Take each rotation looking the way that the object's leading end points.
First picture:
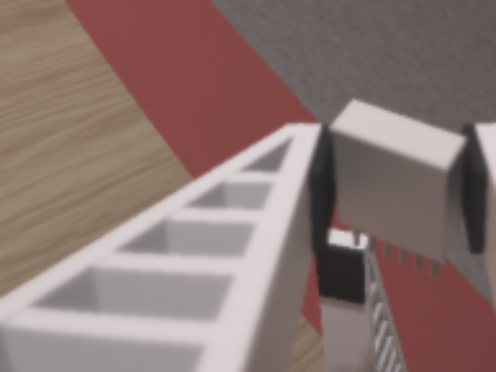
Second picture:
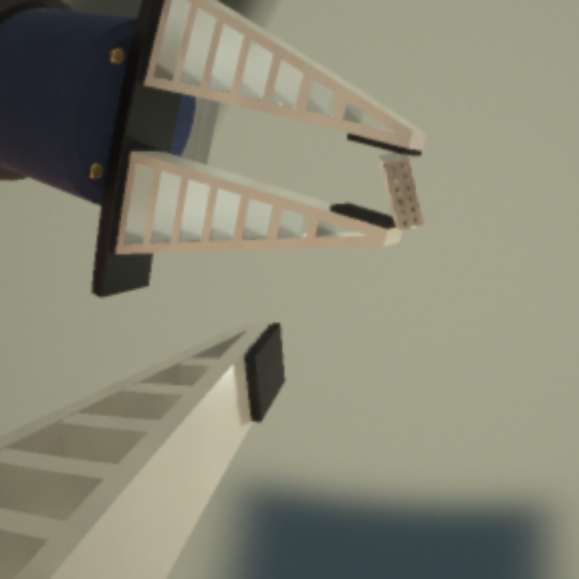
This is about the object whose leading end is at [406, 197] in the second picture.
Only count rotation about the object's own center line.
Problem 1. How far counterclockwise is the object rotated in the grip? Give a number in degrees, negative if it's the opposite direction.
-27

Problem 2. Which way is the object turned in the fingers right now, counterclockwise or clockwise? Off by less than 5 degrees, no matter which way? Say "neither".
clockwise
